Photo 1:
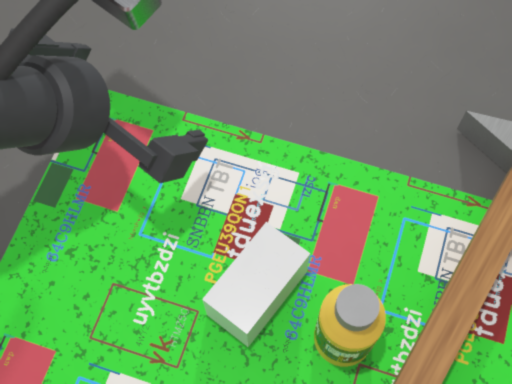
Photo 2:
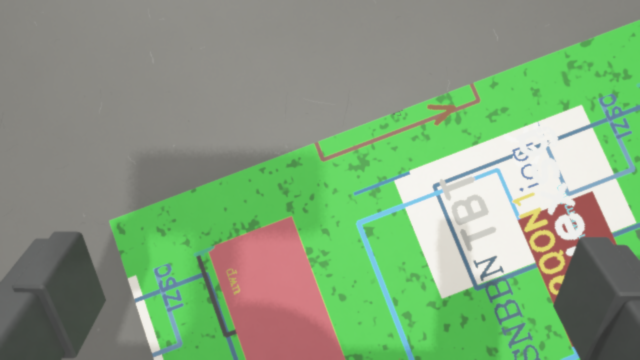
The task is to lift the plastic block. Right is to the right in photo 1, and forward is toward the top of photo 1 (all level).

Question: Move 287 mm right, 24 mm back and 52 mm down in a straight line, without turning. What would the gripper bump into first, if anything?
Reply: Nothing
